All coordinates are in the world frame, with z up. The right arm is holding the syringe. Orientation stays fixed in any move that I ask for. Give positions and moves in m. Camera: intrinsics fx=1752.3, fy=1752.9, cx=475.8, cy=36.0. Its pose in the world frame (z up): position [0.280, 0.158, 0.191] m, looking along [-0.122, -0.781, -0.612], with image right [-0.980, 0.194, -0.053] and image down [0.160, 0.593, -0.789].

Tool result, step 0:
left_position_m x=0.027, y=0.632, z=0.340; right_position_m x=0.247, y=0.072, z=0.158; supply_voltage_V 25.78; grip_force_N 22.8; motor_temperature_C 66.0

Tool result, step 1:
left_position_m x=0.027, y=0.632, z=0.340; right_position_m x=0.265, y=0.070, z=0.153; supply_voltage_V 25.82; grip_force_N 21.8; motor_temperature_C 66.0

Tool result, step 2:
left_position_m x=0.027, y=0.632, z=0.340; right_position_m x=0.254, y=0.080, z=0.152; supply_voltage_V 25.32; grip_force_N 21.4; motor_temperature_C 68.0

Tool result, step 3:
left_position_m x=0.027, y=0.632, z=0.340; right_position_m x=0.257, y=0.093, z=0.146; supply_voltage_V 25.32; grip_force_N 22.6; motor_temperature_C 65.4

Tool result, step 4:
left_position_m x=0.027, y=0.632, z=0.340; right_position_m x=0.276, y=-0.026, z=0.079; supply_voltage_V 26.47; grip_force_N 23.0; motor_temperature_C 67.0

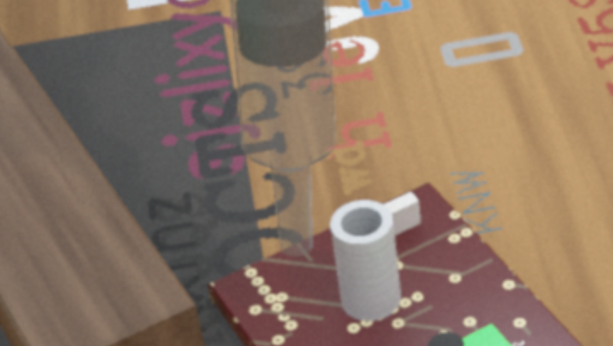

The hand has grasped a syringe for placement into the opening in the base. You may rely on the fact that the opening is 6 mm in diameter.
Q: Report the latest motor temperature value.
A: 67.0 C
